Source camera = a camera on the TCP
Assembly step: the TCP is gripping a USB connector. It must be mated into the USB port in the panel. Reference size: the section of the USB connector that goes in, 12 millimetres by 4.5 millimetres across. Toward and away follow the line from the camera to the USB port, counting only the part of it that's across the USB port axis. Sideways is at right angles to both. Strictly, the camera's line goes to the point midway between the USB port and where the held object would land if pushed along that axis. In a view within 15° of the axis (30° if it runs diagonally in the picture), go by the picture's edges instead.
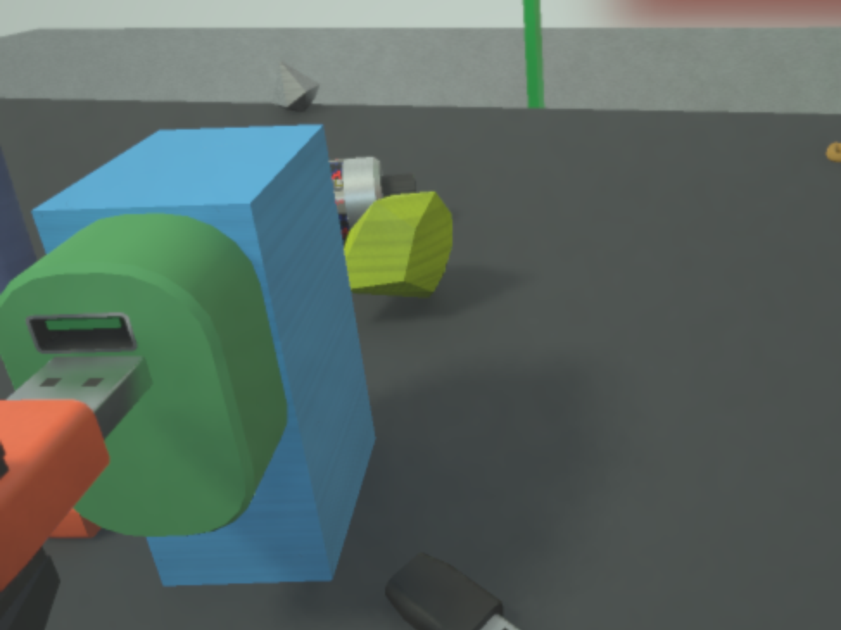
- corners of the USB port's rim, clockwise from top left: (28, 318), (124, 315), (134, 347), (40, 350)
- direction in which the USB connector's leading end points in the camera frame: [0.04, -0.41, 0.91]
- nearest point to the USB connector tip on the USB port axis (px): (65, 349)
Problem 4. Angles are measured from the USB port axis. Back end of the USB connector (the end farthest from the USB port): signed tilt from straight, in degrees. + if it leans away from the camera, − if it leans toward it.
2°
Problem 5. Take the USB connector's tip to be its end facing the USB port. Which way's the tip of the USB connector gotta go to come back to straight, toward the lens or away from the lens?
Away
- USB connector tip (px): (104, 369)
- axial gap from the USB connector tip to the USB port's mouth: 3.7 mm
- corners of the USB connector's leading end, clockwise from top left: (54, 355), (145, 354), (154, 384), (65, 384)
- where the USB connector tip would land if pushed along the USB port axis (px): (119, 353)
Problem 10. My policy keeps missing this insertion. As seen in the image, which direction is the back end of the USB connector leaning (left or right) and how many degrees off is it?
Left, 2 degrees
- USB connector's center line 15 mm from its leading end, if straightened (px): (31, 450)
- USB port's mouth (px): (82, 333)
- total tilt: 3°
